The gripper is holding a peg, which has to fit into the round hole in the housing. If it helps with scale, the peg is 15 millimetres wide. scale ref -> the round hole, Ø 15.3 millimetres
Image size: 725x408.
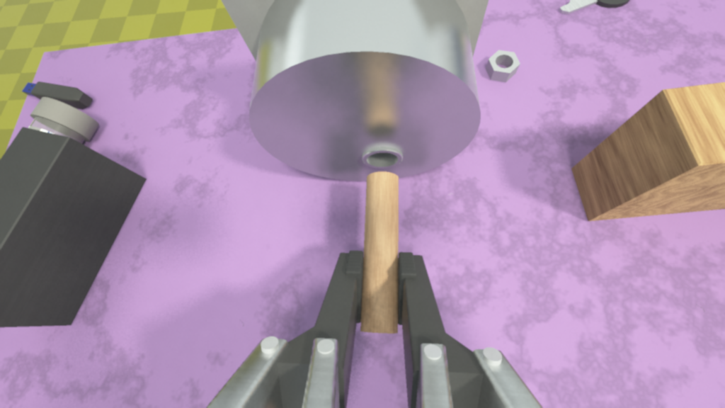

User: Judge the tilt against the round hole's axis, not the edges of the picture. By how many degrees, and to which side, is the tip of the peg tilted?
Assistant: 2° to the right

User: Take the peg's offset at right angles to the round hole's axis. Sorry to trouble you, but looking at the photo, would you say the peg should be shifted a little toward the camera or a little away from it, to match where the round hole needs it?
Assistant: away
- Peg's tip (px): (382, 178)
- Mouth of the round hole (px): (382, 160)
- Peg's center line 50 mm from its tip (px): (380, 288)
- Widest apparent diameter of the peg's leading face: 32 px
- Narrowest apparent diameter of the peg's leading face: 13 px
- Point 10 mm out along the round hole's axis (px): (382, 178)
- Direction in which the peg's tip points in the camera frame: [0.04, -0.94, 0.33]
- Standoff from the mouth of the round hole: 11 mm
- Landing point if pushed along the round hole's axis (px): (382, 157)
